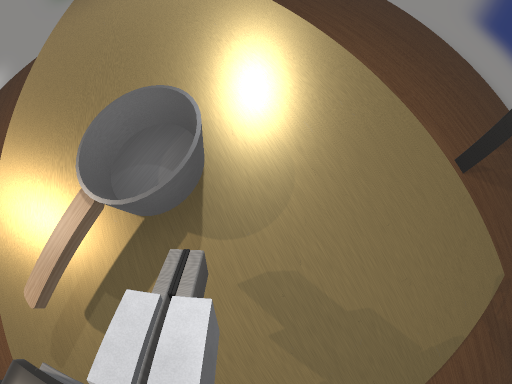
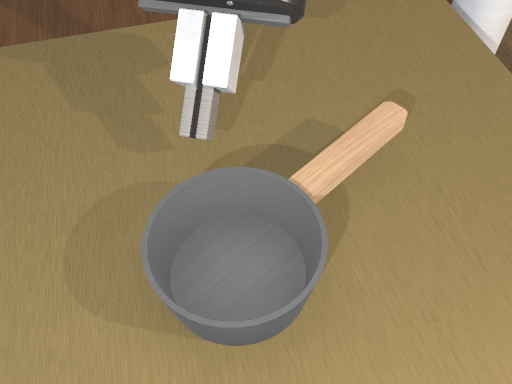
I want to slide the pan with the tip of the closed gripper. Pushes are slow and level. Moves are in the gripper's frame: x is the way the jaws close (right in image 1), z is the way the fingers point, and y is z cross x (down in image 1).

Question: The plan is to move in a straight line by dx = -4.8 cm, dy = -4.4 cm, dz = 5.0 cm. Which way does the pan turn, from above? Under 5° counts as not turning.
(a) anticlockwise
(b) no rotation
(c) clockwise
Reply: b
